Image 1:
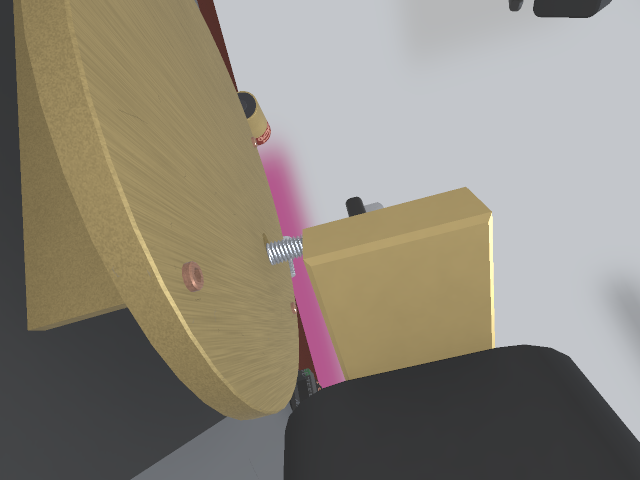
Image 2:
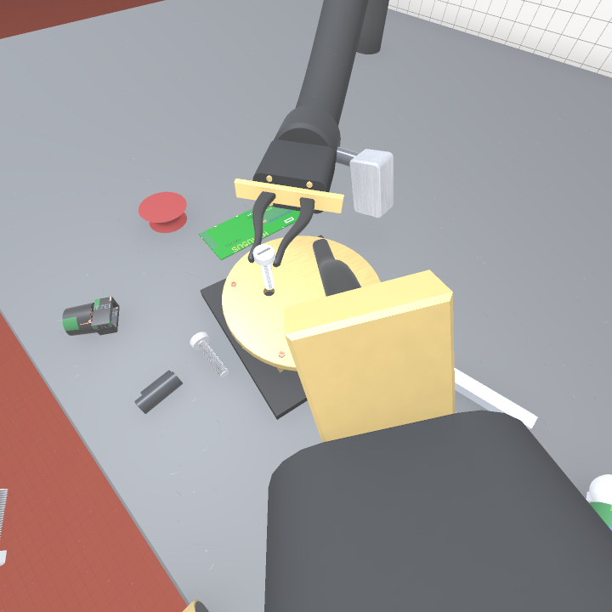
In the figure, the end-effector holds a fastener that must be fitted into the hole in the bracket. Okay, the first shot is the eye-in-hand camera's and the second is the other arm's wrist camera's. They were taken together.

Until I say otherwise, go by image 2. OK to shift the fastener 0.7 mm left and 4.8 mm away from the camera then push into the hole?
No. That move goes the wrong way. Swing the fastener's rear end 2.5° right, pivoting on its tip. Move the fastener 0.7 mm left and 4.8 mm towards the camera. Then slide it straight in.
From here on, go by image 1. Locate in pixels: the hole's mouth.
[267, 245]
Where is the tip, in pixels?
[269, 254]
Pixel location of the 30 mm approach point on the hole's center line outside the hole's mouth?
[351, 221]
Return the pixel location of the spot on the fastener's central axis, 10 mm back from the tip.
[298, 246]
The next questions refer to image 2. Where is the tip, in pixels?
[269, 286]
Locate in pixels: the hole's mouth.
[269, 291]
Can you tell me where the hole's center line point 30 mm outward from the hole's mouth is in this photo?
[266, 266]
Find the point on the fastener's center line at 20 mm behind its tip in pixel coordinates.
[266, 270]
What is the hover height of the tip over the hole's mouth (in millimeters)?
0.5
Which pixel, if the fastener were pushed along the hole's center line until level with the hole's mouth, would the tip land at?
[269, 286]
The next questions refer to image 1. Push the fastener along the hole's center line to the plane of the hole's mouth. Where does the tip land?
[267, 254]
